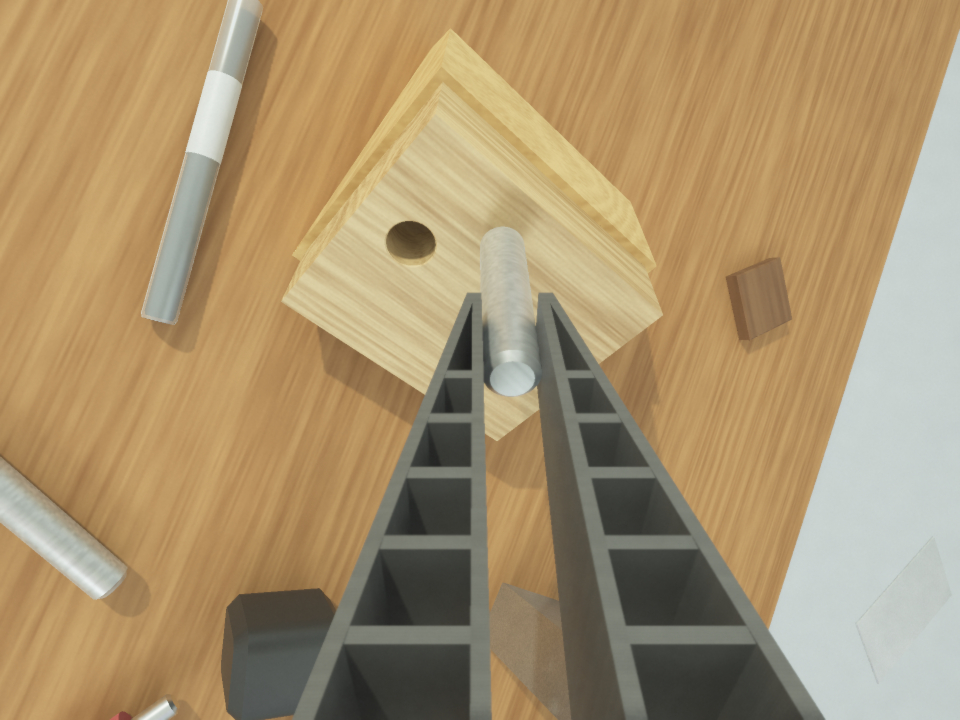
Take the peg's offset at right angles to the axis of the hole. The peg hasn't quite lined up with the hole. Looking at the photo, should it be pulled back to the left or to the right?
It should be pulled back to the left.
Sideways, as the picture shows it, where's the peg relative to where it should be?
Too far right
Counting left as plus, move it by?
19.7 mm
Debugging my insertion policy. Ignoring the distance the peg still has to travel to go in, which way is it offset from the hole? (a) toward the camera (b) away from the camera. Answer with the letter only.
a
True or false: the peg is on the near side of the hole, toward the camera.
True
